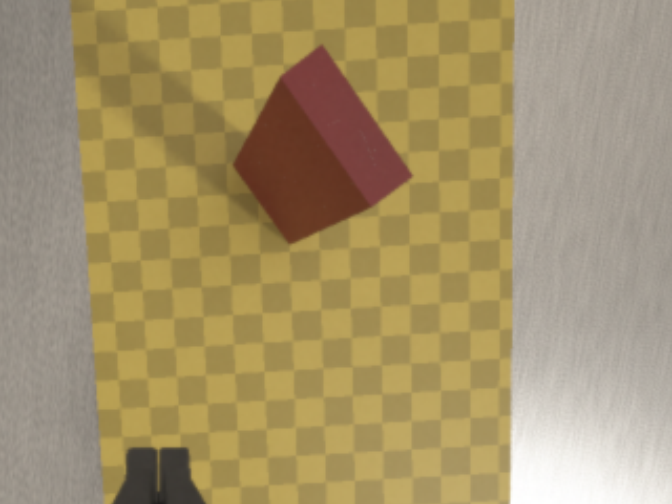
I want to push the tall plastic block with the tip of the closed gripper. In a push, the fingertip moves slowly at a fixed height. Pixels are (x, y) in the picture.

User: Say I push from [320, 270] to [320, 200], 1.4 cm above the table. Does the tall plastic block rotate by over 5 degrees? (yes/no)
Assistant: yes
